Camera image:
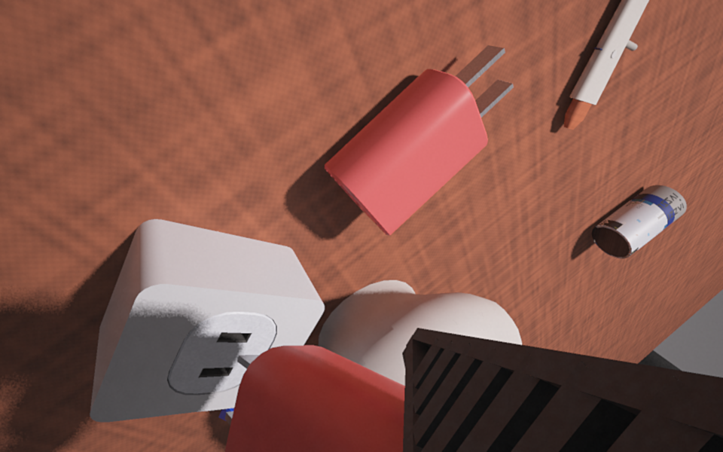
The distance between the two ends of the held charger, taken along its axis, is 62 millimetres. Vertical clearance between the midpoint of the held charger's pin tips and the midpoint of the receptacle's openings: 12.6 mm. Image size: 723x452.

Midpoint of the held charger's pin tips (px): [244, 385]
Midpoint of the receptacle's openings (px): [225, 355]
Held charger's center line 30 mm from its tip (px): [314, 445]
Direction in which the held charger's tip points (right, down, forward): [-0.66, 0.00, 0.75]
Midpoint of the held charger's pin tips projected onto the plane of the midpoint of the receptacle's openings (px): [233, 344]
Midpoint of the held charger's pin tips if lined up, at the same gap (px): [234, 396]
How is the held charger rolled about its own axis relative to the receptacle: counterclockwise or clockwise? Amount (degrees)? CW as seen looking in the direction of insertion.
0°
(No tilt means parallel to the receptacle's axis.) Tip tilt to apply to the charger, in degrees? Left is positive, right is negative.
-16°
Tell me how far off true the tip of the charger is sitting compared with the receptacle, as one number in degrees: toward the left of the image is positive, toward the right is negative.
16°
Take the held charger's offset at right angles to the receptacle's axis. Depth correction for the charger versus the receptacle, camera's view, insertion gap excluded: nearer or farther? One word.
farther
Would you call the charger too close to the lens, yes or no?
Yes
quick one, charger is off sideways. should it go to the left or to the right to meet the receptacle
to the left
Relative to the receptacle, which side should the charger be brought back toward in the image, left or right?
Left
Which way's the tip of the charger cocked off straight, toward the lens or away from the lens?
Away
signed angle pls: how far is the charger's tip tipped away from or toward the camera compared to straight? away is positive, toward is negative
+28°
